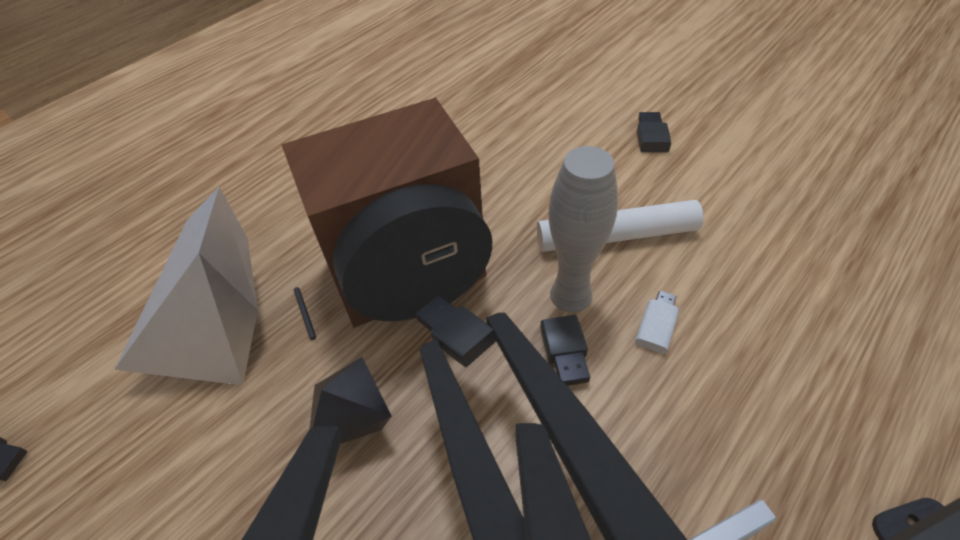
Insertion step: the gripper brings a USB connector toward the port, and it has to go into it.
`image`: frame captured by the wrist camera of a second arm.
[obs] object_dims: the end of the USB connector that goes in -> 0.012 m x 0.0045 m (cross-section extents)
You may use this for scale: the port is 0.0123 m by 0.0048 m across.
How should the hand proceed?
Tilt the USB connector's tail end 20 degrees to the left and 5 degrees away from the viewer, pivoting on its tip. Move the USB connector 13.7 mm to the right and 8.2 mm toward the viewer. Then push it straight in.
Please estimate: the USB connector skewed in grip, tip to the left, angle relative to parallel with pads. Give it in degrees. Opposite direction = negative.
19
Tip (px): [427, 307]
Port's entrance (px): [439, 253]
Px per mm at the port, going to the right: 2.6
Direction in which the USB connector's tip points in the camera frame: [-0.68, -0.45, 0.58]
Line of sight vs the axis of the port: 51 degrees
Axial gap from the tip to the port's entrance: 14.7 mm
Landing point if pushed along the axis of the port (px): [414, 280]
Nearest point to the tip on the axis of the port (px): [454, 280]
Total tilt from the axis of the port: 21 degrees
